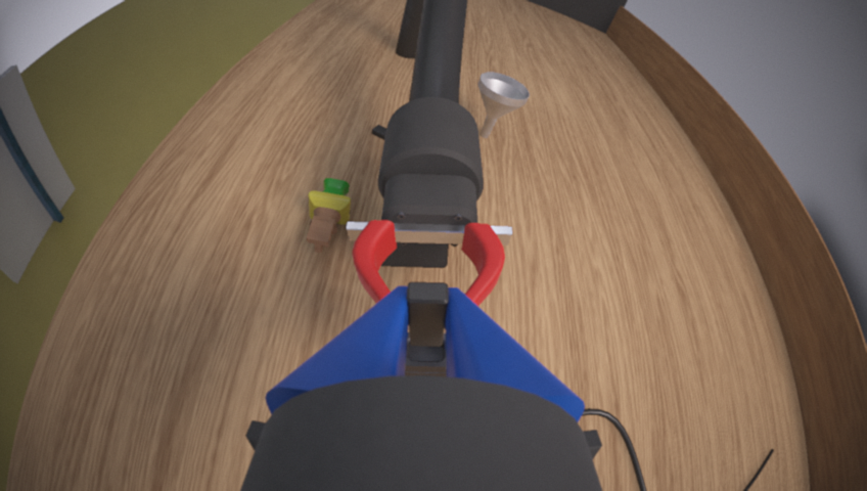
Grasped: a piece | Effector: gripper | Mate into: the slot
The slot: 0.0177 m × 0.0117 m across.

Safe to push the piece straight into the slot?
Yes. It's lined up and straight, so guide it straight in.

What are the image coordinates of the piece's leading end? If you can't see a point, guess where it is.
[426, 338]

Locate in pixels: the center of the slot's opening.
[426, 349]

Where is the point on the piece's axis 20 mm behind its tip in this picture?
[426, 319]

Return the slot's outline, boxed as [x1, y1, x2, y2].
[407, 337, 444, 360]

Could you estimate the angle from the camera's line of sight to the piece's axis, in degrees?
22

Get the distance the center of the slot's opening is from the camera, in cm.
17.4 cm

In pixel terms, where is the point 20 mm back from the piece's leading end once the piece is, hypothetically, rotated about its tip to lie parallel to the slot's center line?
[426, 319]

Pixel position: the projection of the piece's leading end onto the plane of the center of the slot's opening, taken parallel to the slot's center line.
[426, 349]
